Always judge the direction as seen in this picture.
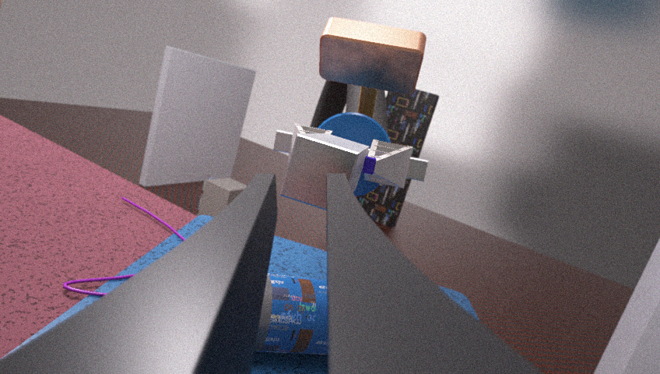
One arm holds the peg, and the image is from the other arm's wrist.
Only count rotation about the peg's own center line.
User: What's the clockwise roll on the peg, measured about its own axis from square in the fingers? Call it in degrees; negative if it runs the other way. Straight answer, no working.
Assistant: +6
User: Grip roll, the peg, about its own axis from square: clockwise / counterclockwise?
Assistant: clockwise
